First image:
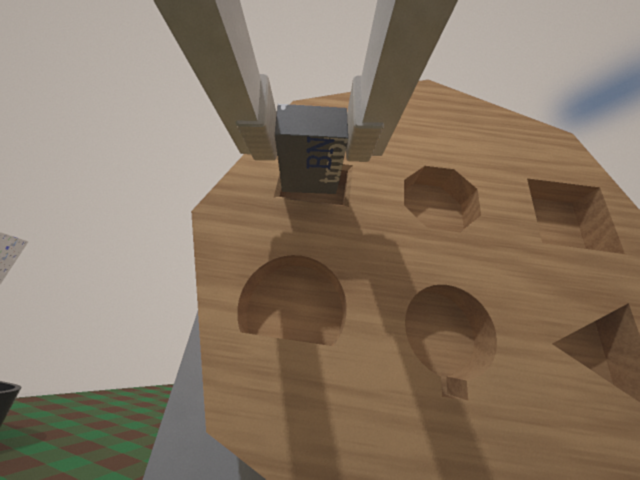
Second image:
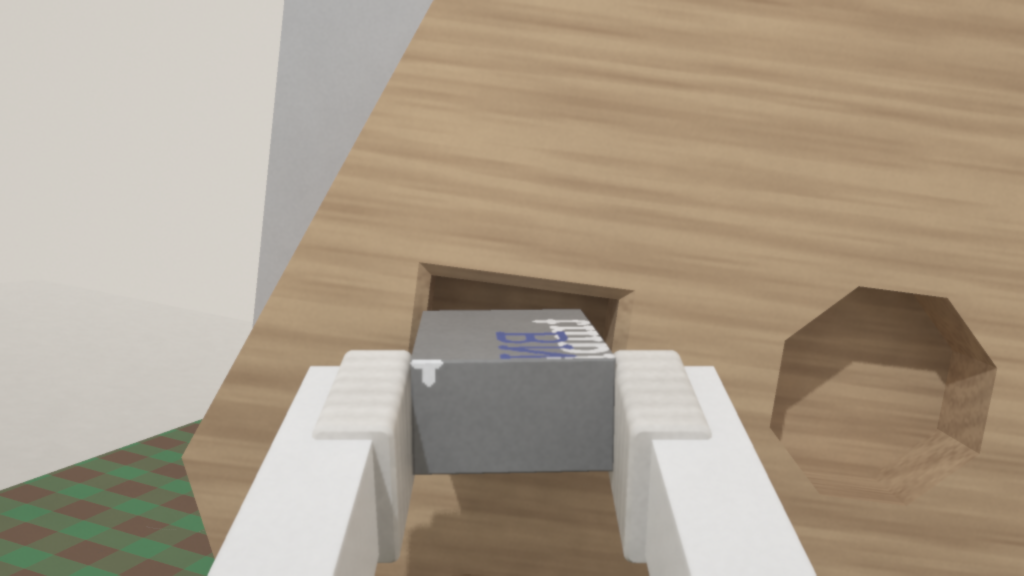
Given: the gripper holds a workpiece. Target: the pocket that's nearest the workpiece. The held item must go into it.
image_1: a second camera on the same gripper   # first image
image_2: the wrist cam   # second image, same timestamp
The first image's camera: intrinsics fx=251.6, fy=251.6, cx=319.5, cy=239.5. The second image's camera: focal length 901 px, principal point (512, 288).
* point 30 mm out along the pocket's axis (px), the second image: (521, 398)
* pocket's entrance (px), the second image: (517, 350)
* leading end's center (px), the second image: (502, 354)
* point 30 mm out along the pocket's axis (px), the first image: (315, 129)
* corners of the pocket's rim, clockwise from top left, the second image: (430, 276), (620, 301), (602, 423), (415, 399)
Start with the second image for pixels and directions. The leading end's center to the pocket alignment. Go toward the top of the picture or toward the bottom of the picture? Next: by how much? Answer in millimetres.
0.4 mm up
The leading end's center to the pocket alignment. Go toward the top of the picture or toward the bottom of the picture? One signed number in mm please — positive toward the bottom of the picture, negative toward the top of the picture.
-0.4
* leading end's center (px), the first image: (309, 180)
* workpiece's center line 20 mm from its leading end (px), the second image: (508, 387)
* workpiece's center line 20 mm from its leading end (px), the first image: (310, 149)
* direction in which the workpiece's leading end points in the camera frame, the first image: [-0.07, 0.38, 0.92]
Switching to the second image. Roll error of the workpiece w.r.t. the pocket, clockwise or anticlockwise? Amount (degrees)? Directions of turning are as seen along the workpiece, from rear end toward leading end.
8° anticlockwise
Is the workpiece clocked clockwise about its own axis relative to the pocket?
no
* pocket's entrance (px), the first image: (314, 180)
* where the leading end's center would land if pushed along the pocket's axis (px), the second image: (502, 353)
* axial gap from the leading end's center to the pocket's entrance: 0.8 mm
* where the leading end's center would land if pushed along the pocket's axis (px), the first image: (309, 181)
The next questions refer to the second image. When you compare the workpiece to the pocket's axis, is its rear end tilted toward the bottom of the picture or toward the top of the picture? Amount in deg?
1° down
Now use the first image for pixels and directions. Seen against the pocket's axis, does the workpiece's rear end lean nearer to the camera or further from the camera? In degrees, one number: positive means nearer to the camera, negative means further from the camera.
1
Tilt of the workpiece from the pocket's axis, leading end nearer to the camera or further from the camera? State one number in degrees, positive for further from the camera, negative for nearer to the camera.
1
